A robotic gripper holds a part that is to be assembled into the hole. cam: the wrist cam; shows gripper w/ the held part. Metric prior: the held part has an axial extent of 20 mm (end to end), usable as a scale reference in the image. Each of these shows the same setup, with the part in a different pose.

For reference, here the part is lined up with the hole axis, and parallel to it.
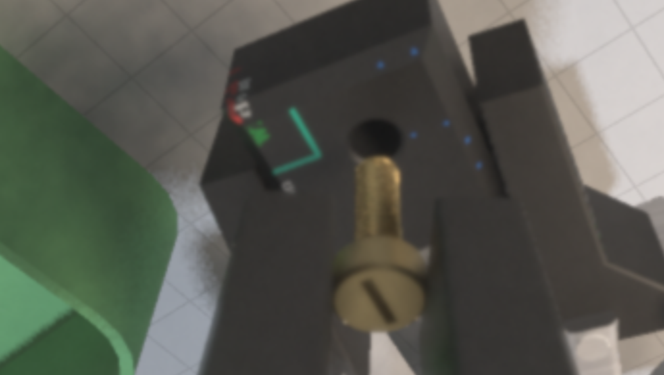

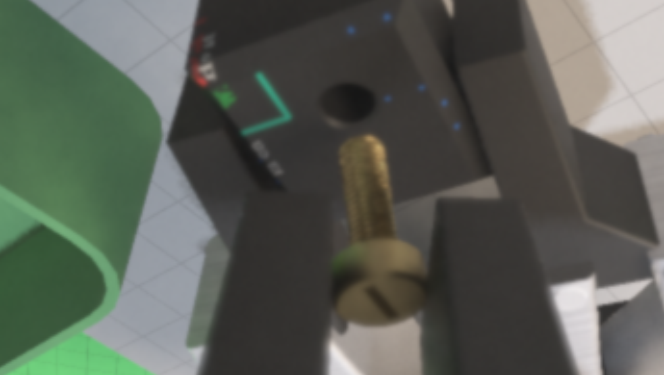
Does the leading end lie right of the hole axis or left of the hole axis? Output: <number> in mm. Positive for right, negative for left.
2

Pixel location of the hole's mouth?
(348, 106)

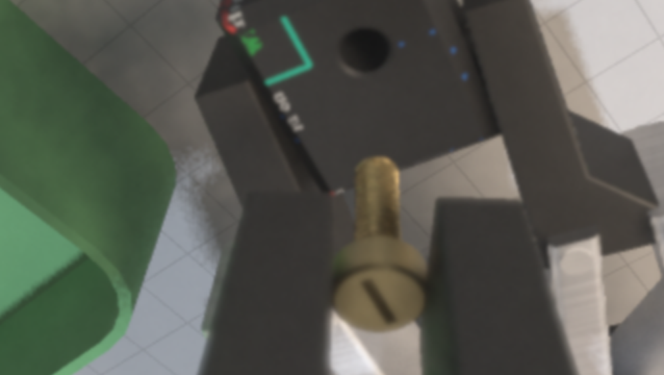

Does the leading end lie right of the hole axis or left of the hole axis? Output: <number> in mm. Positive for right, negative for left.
1

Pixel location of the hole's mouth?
(364, 52)

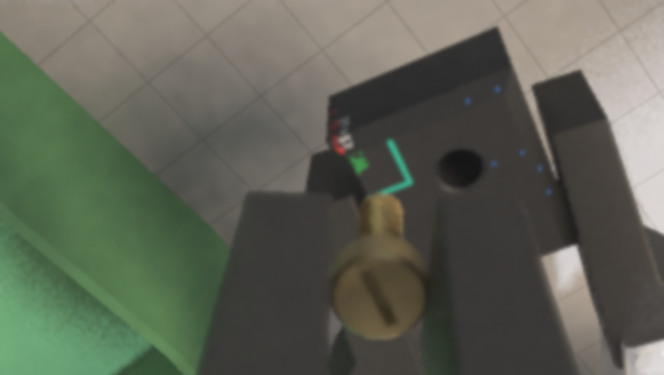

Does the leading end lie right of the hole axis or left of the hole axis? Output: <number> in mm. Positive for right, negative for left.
-10

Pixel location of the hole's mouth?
(460, 171)

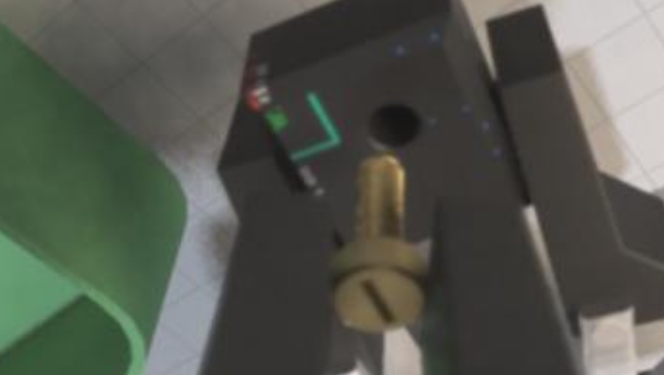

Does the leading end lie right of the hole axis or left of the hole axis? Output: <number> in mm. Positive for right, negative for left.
-2

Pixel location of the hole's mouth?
(394, 129)
